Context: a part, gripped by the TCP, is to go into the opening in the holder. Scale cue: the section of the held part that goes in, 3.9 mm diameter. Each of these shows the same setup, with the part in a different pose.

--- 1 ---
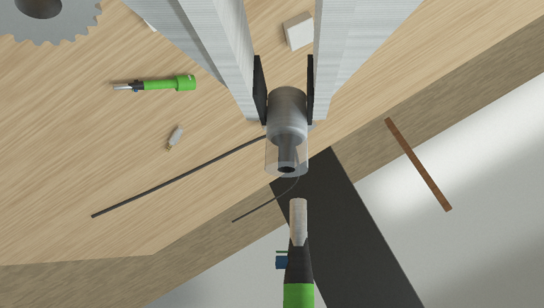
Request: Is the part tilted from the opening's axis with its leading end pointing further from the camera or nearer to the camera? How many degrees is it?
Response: 0°
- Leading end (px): [298, 200]
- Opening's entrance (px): [286, 169]

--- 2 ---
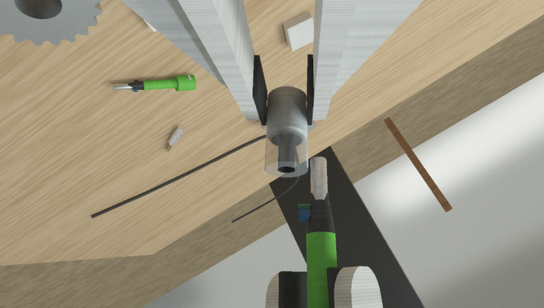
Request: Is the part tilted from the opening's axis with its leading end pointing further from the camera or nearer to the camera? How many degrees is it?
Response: 0°
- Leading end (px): [318, 159]
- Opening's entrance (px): [286, 169]

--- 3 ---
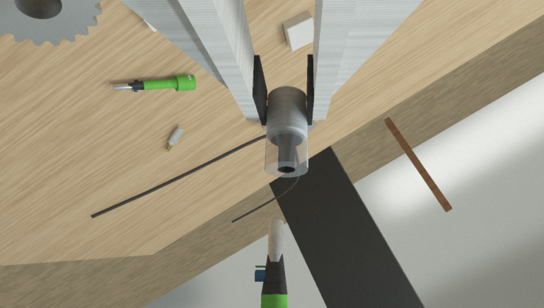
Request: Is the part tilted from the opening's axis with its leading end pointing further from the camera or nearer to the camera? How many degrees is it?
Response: Further, 1°
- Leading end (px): [276, 220]
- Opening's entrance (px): [286, 169]

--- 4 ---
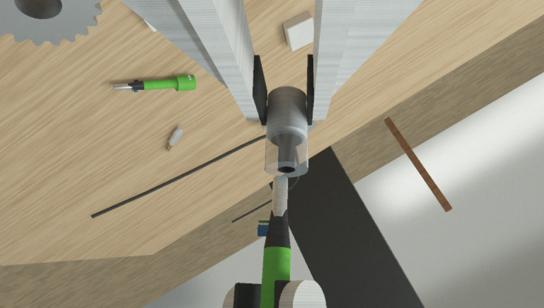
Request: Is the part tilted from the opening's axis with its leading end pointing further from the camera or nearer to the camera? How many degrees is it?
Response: Further, 2°
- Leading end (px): [280, 178]
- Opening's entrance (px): [286, 169]

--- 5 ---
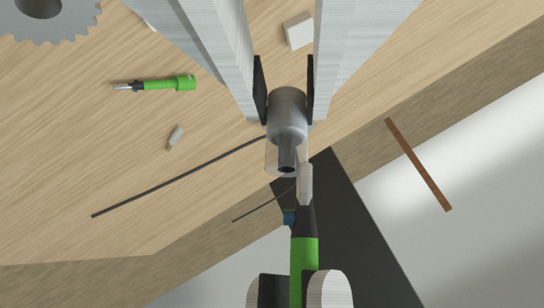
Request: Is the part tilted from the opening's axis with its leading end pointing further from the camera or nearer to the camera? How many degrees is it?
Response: Nearer, 5°
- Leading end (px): [304, 164]
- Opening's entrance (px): [286, 169]

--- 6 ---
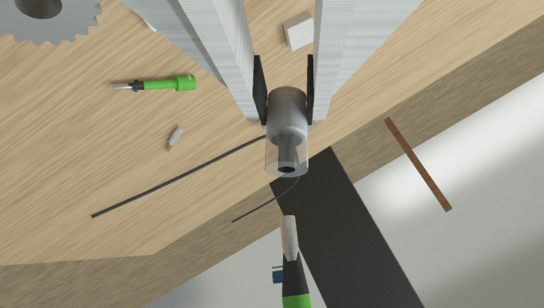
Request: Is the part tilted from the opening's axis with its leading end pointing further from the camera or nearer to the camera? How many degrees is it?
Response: Nearer, 3°
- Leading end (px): [287, 216]
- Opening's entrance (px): [286, 169]

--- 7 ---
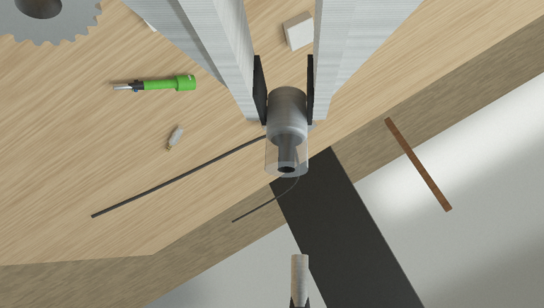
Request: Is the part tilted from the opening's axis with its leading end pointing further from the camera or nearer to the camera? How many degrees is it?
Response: 0°
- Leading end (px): [299, 255]
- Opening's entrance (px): [286, 169]
